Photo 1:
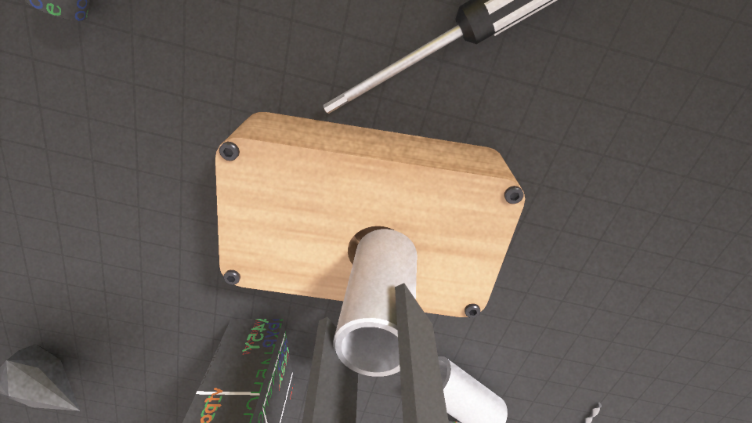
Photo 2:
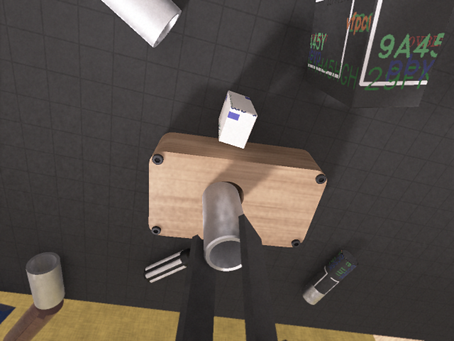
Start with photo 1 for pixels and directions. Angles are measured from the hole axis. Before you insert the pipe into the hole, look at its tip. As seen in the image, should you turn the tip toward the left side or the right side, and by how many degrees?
The left side, 4 degrees
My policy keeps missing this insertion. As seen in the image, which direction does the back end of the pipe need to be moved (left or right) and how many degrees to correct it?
Right, 4 degrees
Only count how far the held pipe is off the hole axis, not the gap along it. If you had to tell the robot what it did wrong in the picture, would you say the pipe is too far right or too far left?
I'd say it's too far right.
